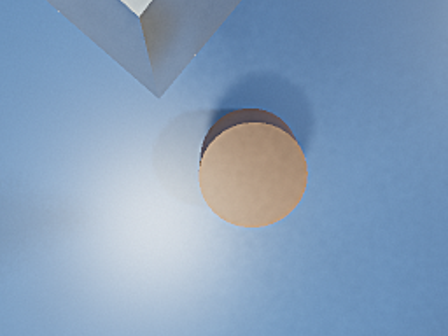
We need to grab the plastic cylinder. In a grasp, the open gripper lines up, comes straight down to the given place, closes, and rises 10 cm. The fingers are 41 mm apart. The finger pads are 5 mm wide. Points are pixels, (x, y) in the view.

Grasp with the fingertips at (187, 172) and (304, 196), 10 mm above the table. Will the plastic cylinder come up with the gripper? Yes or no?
Yes
